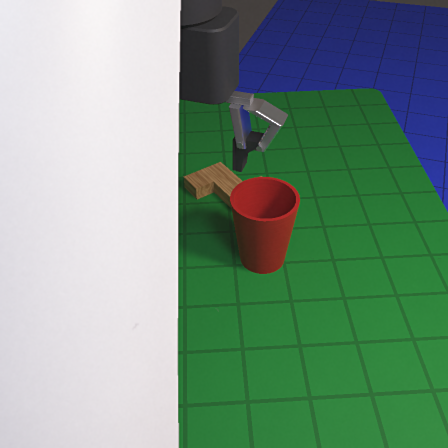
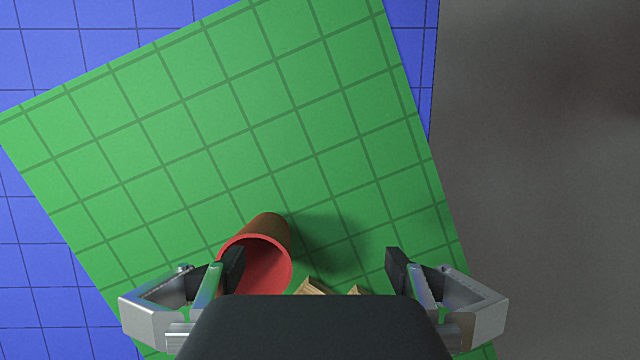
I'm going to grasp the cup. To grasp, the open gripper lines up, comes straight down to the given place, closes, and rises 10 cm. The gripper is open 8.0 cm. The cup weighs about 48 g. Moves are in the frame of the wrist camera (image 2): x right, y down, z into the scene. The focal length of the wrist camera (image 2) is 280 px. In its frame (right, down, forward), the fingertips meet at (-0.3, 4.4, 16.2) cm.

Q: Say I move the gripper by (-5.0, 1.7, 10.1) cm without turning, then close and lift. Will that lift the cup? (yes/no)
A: yes

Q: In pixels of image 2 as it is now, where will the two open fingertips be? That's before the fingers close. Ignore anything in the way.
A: (221, 245) and (307, 245)
